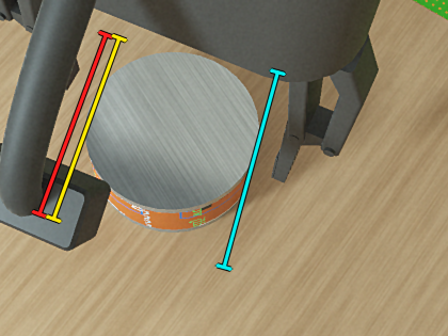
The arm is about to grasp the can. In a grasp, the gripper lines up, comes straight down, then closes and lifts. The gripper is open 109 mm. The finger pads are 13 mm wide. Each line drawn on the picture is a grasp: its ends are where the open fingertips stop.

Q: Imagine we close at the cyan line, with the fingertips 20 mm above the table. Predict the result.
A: It slips out as the fingers close.
